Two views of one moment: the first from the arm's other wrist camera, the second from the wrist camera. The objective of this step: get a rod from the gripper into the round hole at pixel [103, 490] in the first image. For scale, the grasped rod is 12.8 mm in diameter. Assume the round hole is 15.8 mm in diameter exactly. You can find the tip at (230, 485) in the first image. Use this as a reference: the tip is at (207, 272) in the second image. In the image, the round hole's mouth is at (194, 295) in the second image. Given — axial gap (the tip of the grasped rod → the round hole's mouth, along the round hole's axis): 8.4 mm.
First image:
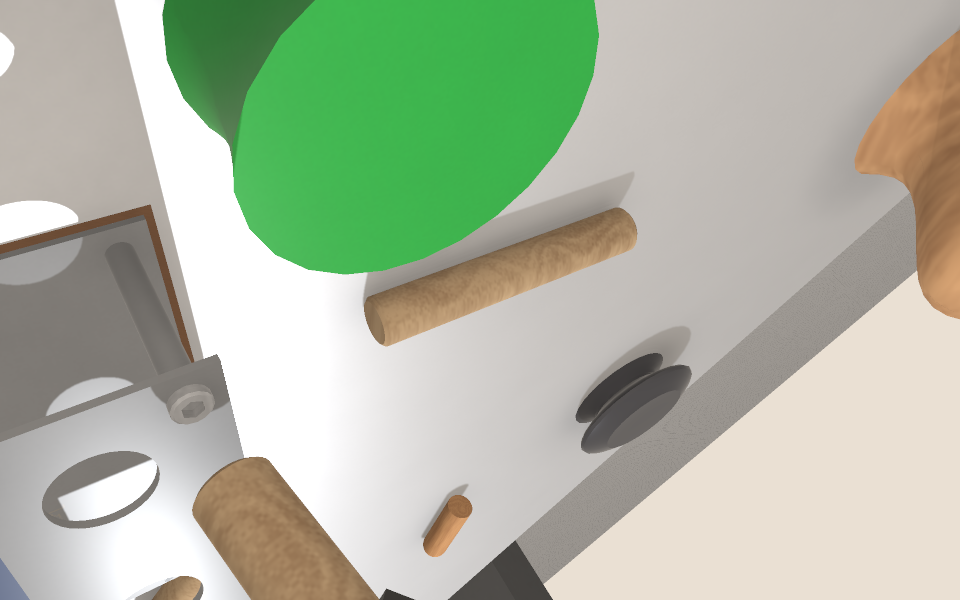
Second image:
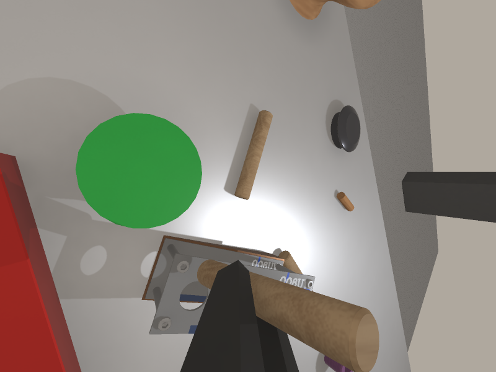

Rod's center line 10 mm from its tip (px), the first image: (267, 535)
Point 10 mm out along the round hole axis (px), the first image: (121, 544)
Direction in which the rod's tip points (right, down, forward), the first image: [-0.67, -0.59, 0.45]
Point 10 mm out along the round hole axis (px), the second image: (199, 305)
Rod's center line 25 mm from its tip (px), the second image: (234, 283)
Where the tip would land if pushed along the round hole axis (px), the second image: (203, 266)
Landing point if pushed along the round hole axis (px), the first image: (211, 444)

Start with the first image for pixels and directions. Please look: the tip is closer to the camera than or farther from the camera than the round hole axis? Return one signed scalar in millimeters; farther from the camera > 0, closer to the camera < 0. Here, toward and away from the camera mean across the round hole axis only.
0.0

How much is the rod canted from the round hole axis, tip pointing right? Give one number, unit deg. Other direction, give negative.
-10

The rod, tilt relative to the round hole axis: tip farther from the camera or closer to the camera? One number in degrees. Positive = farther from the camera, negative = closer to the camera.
-5

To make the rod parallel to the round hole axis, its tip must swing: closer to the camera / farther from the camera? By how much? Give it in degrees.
5 degrees farther

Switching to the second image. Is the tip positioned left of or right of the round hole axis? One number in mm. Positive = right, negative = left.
+4.8

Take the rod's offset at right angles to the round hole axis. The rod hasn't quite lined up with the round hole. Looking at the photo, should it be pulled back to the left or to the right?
It should be pulled back to the left.
